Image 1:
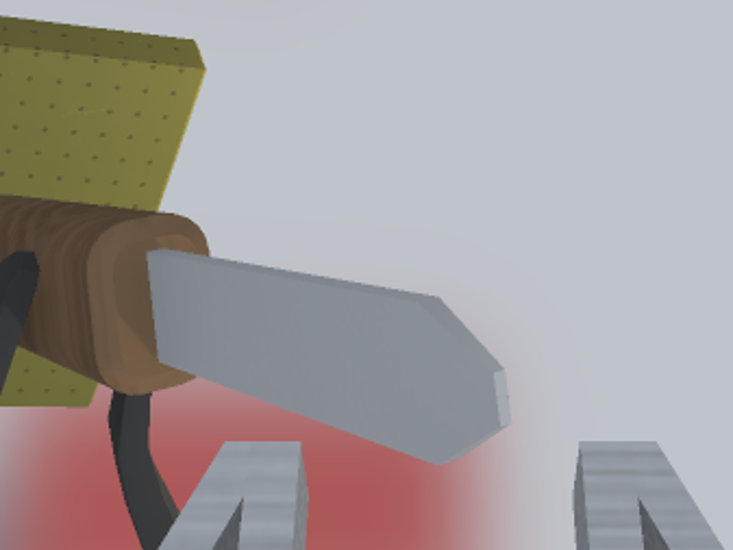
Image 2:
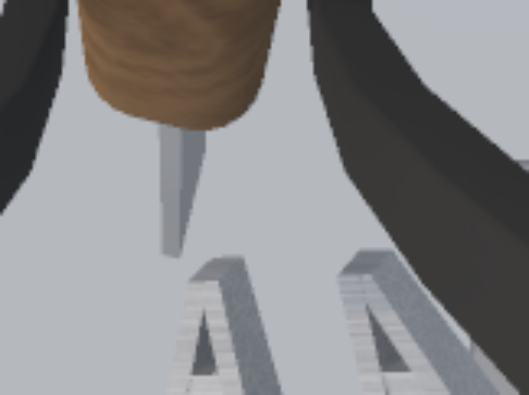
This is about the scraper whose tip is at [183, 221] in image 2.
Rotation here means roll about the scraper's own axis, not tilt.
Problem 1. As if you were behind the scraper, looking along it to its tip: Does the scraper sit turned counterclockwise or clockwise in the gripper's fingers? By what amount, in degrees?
clockwise, 14°
